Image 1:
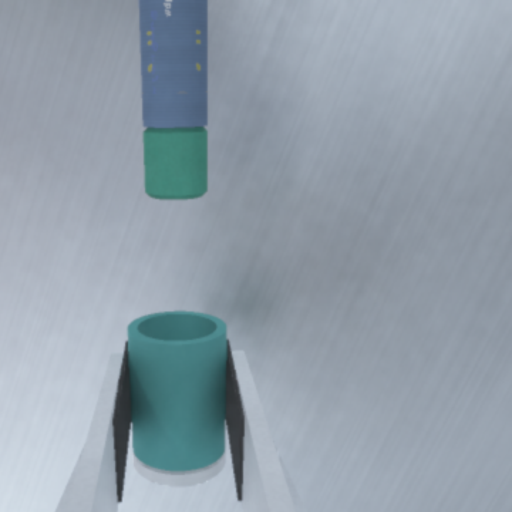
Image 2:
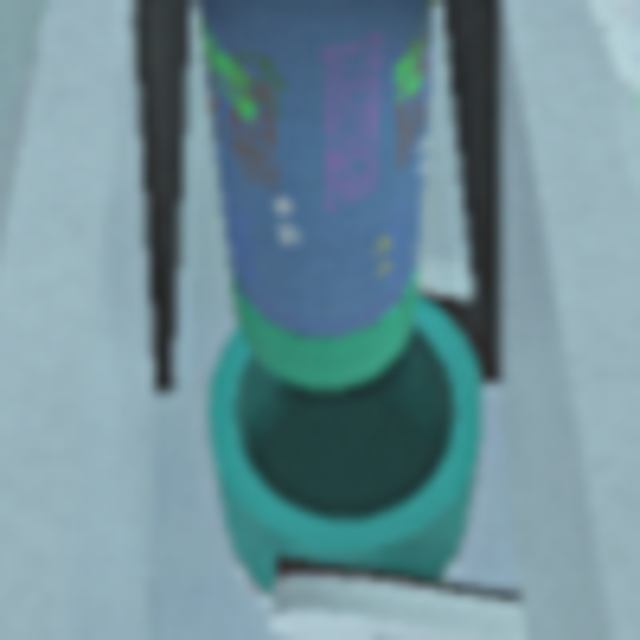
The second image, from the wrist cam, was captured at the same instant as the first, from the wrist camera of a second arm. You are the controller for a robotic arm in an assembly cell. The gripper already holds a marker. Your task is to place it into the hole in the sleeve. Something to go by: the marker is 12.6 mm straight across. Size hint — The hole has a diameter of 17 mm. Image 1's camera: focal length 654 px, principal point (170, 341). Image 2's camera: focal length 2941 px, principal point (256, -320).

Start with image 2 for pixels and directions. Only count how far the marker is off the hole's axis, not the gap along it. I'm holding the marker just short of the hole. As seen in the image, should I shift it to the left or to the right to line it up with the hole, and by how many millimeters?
To the right, 1 mm
